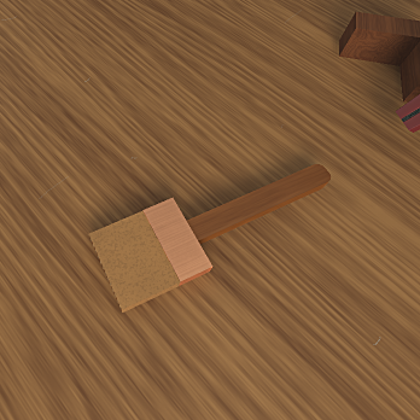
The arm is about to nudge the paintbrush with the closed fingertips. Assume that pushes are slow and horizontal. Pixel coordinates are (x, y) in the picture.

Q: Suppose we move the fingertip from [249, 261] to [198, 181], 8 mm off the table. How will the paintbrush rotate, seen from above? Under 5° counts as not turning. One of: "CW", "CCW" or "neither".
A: CCW
